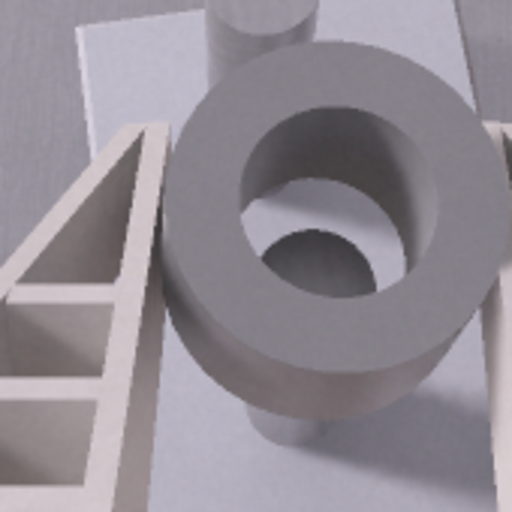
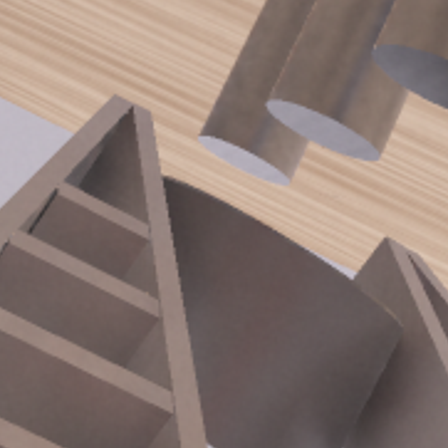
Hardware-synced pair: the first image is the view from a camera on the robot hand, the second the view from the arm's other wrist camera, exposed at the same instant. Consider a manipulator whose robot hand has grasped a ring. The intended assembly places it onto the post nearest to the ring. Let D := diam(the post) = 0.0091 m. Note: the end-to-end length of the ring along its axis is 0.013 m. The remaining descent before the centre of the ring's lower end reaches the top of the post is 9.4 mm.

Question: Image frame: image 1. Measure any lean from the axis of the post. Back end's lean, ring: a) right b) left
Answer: a
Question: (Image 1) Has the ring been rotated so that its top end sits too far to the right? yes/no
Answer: yes
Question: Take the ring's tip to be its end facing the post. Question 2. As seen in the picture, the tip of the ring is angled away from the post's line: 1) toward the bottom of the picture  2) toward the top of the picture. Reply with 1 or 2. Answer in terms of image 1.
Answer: 1
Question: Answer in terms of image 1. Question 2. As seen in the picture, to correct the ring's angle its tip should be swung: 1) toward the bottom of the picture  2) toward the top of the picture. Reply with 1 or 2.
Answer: 2
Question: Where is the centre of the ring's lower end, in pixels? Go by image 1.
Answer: (316, 264)
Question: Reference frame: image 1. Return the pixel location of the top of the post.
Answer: (313, 291)
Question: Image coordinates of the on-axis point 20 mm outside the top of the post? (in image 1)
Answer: (327, 218)
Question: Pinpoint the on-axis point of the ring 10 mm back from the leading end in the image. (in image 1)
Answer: (332, 217)
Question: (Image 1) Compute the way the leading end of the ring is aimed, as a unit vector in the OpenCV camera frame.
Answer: [-0.11, 0.44, 0.89]
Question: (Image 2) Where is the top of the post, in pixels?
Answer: (322, 131)
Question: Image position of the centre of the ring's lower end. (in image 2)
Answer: (272, 249)
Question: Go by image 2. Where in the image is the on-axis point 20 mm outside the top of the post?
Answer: (202, 387)
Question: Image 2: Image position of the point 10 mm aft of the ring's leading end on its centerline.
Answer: (201, 376)
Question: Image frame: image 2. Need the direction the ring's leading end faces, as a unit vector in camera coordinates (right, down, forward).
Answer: [0.52, -0.81, 0.27]
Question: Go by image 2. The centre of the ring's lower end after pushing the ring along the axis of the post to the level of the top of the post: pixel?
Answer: (327, 132)
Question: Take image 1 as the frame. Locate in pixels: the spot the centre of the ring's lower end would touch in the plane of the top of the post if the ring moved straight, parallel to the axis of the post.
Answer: (310, 295)
